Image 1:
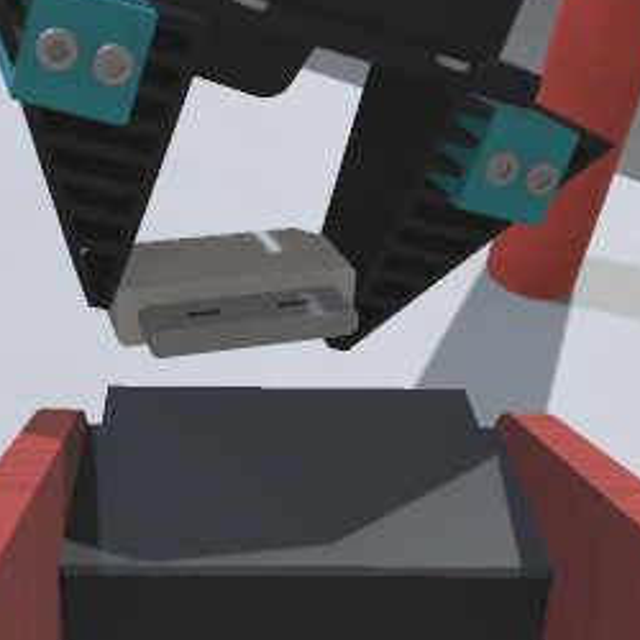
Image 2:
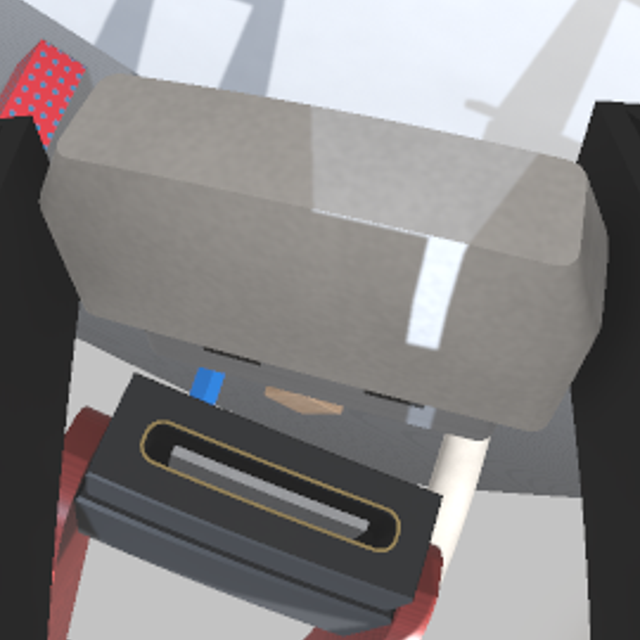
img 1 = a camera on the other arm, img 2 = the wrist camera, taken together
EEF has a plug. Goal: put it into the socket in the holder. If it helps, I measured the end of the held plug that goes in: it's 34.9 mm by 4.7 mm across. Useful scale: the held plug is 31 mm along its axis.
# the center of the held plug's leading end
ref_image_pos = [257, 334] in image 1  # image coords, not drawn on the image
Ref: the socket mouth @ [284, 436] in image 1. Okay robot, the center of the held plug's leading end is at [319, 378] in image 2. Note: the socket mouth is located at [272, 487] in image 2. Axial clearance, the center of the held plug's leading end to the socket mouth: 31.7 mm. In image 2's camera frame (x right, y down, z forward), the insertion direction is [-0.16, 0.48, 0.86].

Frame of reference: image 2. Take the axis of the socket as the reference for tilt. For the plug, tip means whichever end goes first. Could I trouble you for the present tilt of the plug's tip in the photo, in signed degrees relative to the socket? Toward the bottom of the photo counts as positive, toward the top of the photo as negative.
+6°
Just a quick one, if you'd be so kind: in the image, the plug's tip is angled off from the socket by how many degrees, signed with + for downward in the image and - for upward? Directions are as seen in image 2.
+6°
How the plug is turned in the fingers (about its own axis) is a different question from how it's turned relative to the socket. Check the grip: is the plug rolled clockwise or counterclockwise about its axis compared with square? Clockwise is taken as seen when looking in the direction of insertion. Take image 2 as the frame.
clockwise
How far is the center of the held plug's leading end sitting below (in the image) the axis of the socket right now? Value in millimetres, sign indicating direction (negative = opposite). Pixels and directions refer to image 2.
-3
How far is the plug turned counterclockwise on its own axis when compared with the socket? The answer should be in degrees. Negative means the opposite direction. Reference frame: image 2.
0
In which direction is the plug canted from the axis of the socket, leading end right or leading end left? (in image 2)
right
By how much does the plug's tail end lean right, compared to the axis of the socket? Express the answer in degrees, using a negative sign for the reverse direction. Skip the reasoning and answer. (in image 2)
-14
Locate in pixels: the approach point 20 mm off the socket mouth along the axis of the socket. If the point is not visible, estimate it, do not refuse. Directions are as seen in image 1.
[277, 361]
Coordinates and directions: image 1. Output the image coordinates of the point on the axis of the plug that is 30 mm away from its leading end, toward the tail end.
[209, 259]
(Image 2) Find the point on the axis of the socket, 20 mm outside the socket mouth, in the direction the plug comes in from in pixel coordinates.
[309, 442]
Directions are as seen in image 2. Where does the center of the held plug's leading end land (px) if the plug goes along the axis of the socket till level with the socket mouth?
[258, 467]
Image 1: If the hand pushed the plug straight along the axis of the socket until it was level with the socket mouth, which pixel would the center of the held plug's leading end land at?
[264, 448]
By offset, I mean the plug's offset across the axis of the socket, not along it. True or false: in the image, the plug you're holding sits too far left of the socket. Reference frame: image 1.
True
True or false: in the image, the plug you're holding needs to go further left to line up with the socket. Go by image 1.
False
